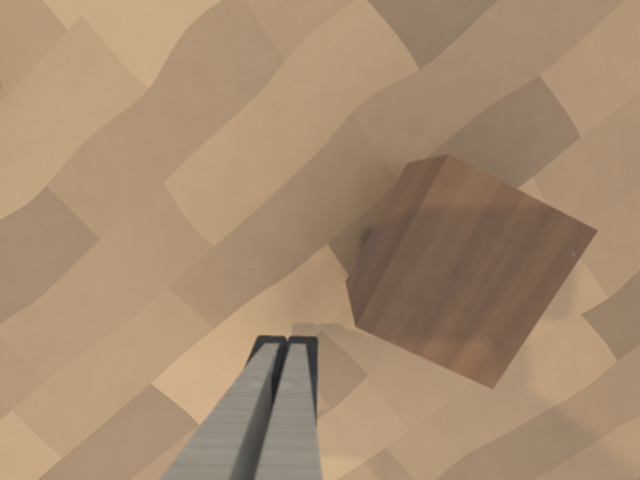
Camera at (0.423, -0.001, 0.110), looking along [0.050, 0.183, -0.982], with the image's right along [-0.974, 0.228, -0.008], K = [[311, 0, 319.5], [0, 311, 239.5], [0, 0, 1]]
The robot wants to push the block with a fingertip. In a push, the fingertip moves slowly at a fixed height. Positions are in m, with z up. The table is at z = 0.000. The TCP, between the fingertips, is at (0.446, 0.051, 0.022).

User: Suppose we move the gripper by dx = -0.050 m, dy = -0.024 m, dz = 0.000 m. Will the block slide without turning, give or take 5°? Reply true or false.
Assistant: false

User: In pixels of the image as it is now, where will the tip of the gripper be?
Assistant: (434, 255)

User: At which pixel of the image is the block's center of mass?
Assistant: (444, 261)
